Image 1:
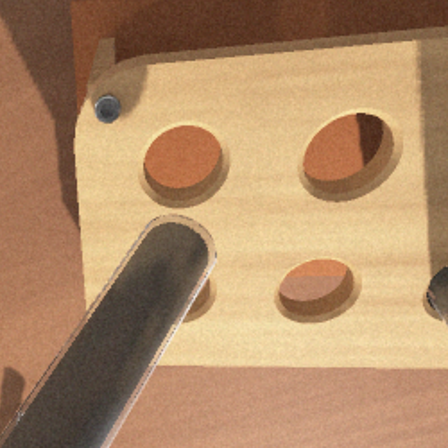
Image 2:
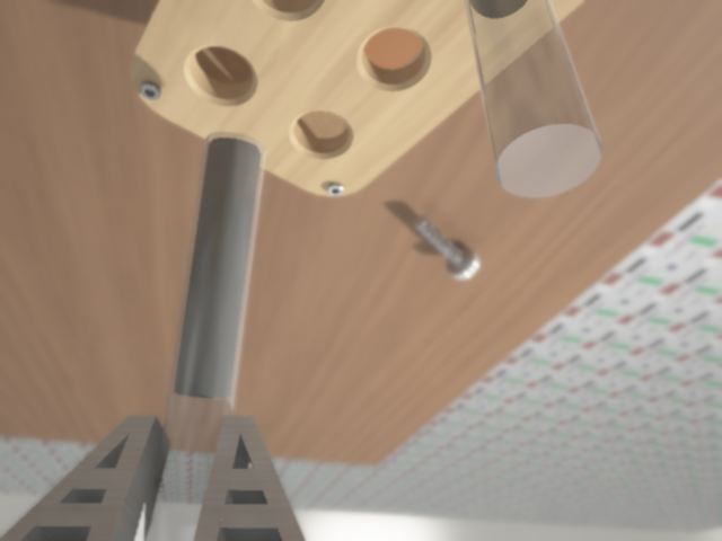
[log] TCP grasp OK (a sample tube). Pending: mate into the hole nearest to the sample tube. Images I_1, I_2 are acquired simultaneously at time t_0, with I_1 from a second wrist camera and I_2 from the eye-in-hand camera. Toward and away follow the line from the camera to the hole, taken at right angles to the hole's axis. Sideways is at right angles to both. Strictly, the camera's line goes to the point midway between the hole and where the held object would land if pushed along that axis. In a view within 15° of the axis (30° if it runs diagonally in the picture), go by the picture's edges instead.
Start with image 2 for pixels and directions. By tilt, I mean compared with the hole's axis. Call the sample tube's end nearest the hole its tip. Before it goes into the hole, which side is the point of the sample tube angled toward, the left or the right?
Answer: It's angled toward the left.

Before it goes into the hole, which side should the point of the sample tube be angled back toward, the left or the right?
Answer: It should be angled back toward the right.

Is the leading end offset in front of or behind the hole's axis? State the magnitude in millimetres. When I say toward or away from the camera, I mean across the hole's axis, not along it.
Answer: Behind, 2.3 mm

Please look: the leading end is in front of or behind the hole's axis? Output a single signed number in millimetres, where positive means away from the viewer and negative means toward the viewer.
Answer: 2.3

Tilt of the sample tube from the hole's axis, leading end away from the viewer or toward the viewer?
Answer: Toward
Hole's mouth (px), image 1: (183, 167)
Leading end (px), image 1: (181, 243)
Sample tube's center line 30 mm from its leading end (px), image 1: (81, 400)
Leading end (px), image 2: (236, 141)
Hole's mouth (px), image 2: (221, 77)
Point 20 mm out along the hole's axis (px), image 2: (203, 148)
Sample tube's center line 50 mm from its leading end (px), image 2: (199, 411)
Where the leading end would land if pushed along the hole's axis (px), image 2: (245, 94)
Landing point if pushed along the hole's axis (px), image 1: (177, 201)
